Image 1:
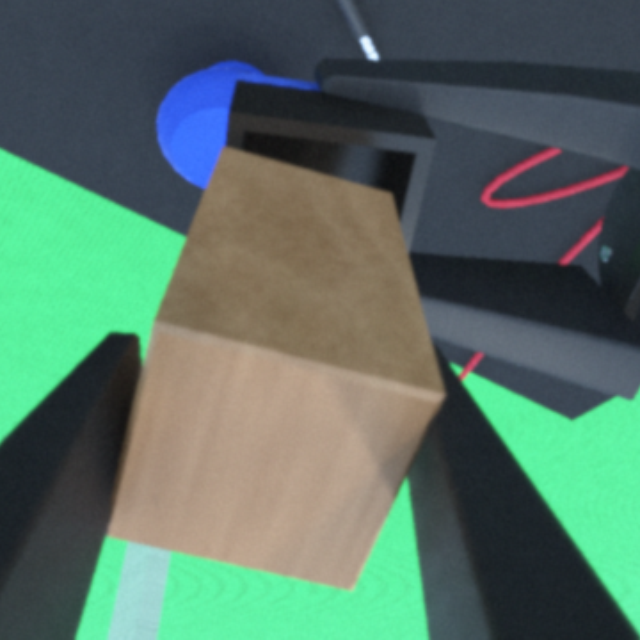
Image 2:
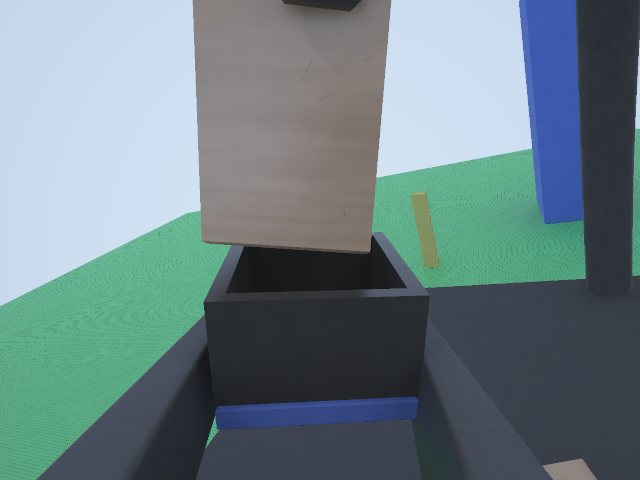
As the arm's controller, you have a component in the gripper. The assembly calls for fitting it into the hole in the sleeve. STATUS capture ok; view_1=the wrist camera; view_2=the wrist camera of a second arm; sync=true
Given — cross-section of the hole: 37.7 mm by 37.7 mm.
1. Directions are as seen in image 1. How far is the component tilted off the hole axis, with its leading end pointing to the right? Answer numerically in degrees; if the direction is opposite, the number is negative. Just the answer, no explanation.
2

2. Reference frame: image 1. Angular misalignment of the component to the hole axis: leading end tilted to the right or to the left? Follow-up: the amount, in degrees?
Right, 2 degrees

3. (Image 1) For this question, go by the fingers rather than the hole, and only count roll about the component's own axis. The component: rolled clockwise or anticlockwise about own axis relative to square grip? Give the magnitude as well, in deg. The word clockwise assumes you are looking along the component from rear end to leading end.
Clockwise, 14 degrees

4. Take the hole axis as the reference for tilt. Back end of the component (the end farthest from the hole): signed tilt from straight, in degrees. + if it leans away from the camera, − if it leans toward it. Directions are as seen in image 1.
-3°

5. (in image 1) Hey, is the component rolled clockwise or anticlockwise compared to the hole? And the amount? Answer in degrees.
Clockwise, 8 degrees

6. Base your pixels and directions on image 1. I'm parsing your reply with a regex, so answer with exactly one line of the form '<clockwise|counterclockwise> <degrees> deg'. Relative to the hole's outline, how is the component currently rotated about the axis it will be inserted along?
clockwise 8 deg

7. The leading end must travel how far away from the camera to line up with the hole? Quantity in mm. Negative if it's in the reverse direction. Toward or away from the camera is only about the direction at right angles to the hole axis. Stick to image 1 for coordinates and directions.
-3

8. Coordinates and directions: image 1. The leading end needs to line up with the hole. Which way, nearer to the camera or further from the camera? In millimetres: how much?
Nearer, 3 mm

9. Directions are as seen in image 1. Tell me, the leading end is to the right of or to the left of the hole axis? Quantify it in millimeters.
Left, 8 mm

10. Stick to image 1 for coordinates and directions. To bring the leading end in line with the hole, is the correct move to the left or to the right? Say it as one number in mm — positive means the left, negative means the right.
-8

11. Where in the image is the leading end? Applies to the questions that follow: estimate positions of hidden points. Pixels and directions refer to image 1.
(284, 243)

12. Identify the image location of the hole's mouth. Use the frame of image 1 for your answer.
(317, 219)

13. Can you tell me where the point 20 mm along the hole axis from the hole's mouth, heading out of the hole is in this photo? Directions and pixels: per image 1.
(320, 264)

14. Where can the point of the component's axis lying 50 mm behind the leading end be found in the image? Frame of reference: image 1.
(271, 385)

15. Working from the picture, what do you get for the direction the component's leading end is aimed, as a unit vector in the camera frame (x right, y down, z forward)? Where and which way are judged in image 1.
[0.02, -0.41, 0.91]

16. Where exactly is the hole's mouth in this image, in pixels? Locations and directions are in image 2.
(314, 258)

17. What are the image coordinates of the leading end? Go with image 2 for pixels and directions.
(296, 230)

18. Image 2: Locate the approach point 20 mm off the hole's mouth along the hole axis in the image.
(313, 179)

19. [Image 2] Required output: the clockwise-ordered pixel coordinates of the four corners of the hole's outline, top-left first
(247, 237), (373, 235), (407, 288), (225, 293)

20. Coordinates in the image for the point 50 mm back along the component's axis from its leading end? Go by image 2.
(303, 18)

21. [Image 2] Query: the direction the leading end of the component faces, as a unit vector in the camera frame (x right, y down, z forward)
[-0.05, 0.96, 0.27]

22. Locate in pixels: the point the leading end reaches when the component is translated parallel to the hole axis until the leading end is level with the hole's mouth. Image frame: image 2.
(297, 250)

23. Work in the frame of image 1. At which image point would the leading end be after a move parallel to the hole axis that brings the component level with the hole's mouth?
(284, 231)
